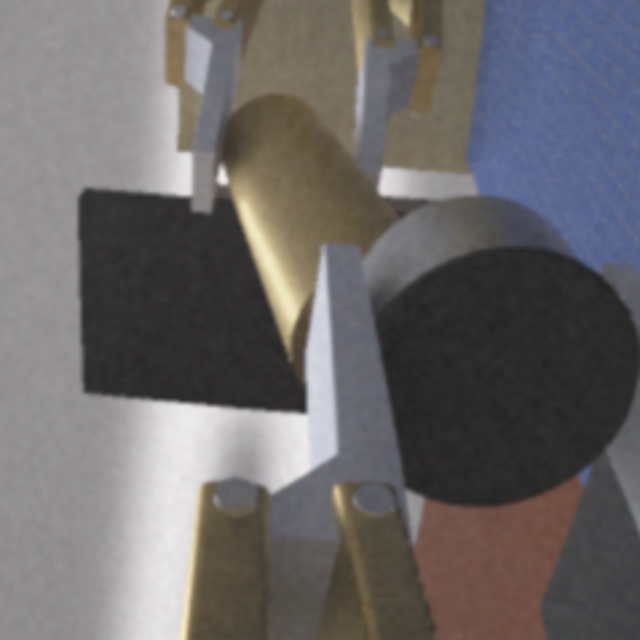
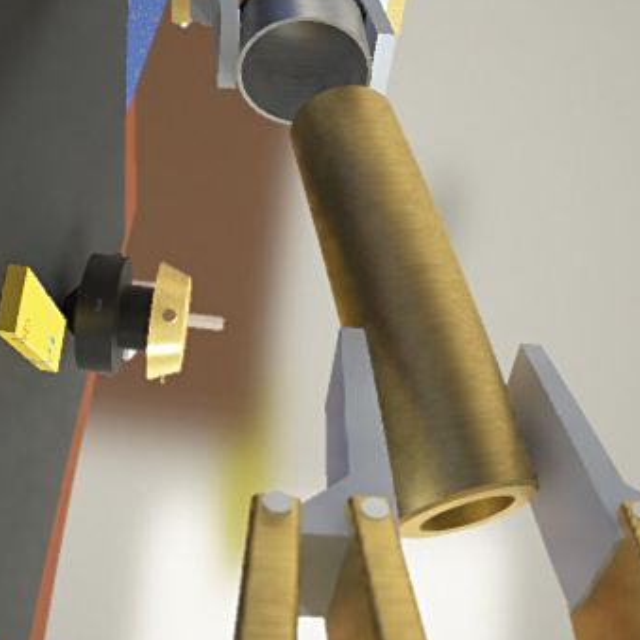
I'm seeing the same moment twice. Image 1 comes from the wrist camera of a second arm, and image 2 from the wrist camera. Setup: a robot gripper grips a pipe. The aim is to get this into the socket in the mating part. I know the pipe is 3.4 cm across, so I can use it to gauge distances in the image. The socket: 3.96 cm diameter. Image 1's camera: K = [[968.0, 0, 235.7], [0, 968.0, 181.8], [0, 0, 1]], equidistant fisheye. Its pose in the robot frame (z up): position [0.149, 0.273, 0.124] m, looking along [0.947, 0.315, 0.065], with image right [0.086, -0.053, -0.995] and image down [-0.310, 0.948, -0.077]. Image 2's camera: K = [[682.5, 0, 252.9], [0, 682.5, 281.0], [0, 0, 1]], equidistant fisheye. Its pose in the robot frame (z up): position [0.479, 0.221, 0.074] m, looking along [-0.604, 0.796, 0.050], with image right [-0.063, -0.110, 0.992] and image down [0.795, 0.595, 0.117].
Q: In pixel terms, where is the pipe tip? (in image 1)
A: (378, 338)
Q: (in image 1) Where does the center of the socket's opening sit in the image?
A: (467, 308)
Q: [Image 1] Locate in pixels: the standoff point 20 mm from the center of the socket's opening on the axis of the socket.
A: (449, 263)
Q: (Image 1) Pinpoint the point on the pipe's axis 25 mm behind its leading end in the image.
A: (348, 283)
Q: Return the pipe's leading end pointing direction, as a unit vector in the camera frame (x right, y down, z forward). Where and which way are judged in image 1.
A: [0.12, 0.33, -0.94]
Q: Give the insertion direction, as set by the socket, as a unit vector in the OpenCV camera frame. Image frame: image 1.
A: [-0.04, 0.31, -0.95]
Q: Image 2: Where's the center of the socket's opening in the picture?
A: (304, 74)
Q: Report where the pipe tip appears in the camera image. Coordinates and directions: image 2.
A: (343, 128)
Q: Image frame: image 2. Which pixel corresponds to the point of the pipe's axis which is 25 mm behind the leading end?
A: (363, 184)
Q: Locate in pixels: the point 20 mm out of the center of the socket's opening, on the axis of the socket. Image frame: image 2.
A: (307, 114)
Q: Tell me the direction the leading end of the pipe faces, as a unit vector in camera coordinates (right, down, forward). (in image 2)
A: [-0.15, -0.80, 0.59]
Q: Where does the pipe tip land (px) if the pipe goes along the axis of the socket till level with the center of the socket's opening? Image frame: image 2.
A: (340, 108)
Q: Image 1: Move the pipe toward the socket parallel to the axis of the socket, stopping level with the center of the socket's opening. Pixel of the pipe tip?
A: (383, 363)
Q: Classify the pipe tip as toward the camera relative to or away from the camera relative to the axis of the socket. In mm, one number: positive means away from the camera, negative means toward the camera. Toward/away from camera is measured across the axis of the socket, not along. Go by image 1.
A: 6
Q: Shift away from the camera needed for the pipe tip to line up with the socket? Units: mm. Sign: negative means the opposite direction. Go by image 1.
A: -6
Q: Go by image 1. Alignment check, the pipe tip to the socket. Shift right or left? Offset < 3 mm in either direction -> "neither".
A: right
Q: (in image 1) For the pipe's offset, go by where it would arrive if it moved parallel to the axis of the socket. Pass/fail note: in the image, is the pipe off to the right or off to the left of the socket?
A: Off to the left
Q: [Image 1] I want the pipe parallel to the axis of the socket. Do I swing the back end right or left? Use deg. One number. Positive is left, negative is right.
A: -8
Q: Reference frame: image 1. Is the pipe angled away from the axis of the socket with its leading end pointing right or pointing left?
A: right
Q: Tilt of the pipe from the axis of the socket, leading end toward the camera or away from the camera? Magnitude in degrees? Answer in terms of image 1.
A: 4 degrees away
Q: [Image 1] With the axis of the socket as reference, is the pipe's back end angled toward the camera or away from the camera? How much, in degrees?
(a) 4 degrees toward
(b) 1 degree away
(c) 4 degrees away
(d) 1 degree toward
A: a
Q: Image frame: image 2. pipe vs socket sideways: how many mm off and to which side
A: 10 mm, right
